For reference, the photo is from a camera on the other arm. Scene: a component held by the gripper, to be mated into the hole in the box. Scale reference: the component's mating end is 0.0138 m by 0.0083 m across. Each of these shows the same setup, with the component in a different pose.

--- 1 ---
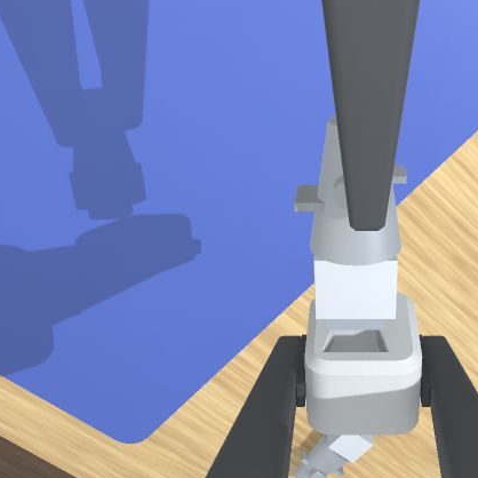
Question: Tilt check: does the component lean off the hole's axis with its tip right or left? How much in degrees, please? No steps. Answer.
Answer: 0.0 degrees
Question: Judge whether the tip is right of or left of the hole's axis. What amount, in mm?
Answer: 0 mm
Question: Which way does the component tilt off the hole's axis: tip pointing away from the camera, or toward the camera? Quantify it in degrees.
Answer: 0.0 degrees
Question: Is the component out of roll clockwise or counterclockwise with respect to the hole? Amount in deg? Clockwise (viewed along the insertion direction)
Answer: 0.0 degrees
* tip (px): [355, 319]

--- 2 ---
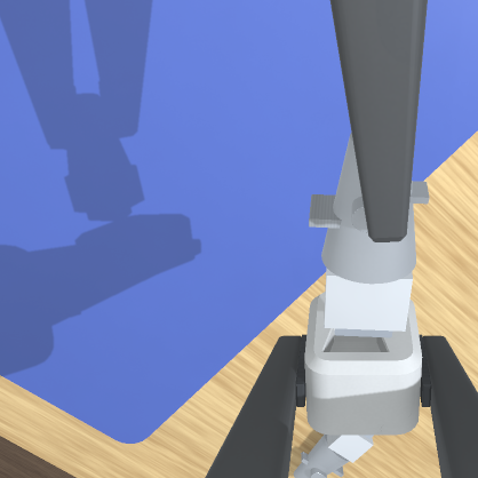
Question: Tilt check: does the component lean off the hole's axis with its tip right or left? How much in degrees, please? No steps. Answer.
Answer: left, 3.2 degrees
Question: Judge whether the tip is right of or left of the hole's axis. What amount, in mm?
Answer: right, 2 mm
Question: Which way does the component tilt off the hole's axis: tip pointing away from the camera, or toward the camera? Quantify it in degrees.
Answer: away, 8.2 degrees
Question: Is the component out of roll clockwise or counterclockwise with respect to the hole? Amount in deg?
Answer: 0.0 degrees
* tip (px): [362, 324]

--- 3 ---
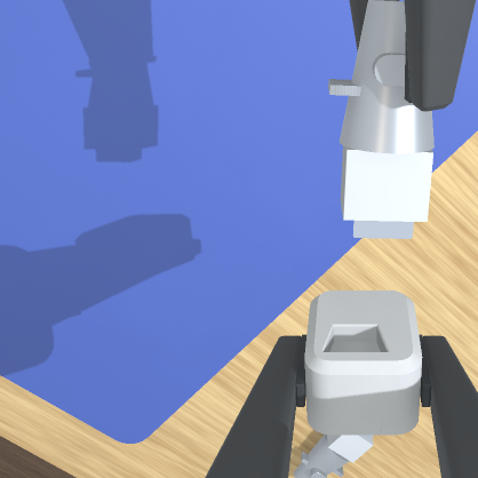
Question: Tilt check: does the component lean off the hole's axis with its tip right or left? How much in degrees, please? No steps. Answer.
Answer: left, 2.7 degrees
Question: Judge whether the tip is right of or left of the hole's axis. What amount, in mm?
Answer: right, 6 mm
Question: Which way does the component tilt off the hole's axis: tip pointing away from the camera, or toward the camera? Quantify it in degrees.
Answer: toward, 7.9 degrees
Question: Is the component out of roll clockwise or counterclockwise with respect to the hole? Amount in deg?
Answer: counterclockwise, 3.6 degrees
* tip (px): [380, 232]

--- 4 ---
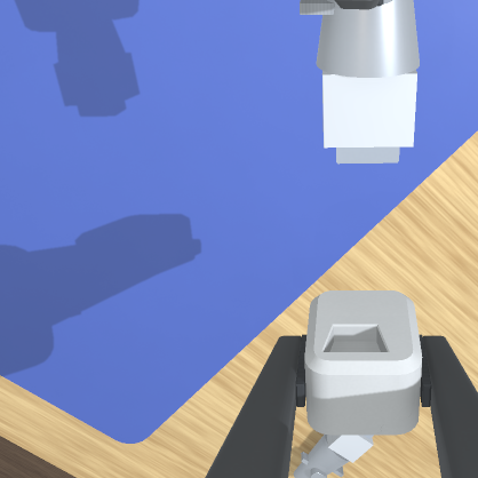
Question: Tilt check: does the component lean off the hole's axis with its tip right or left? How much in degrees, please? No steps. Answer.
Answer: left, 0.3 degrees
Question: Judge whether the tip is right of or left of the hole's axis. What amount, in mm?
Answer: right, 2 mm
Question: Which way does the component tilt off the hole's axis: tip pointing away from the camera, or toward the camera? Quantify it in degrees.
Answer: away, 4.5 degrees
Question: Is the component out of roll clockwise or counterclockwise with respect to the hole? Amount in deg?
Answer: counterclockwise, 2.0 degrees
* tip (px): [366, 155]

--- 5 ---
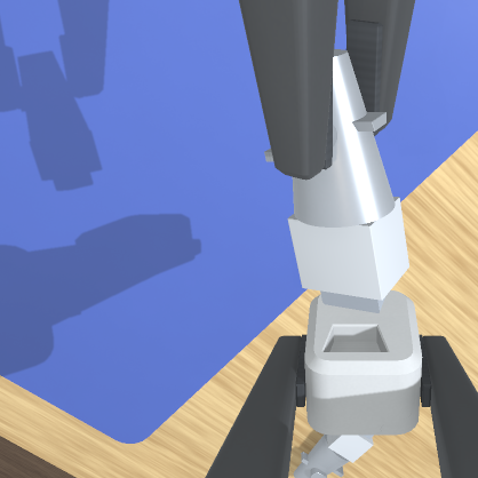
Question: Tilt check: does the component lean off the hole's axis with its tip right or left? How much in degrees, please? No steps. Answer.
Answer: right, 9.0 degrees
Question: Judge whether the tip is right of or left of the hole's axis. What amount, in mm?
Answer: right, 1 mm
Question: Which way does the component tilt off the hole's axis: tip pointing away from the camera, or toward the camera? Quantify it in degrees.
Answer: toward, 3.9 degrees
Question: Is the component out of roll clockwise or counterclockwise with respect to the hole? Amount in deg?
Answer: clockwise, 28.3 degrees
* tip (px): [360, 298]
